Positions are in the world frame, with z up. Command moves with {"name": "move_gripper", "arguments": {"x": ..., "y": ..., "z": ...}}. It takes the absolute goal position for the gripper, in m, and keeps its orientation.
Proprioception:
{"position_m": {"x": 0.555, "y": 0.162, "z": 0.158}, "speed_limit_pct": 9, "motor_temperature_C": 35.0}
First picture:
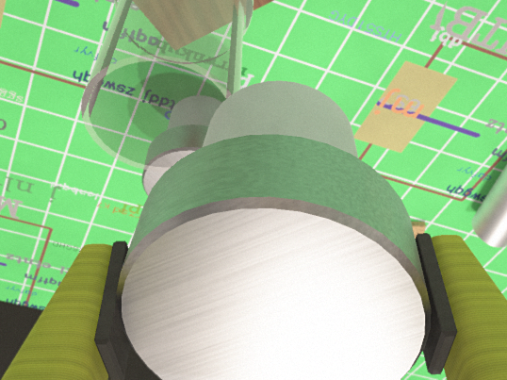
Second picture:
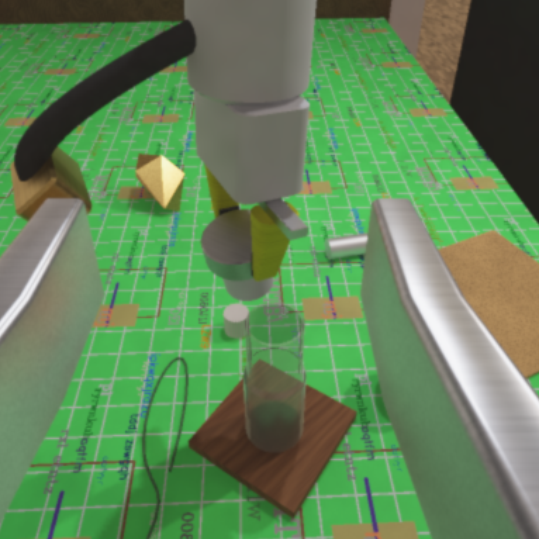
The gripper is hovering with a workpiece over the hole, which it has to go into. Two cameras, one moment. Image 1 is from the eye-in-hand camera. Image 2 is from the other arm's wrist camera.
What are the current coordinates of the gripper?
{"x": 0.555, "y": 0.162, "z": 0.158}
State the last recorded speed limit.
9%
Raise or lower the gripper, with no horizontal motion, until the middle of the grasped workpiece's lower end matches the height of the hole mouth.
{"name": "move_gripper", "arguments": {"x": 0.555, "y": 0.162, "z": 0.145}}
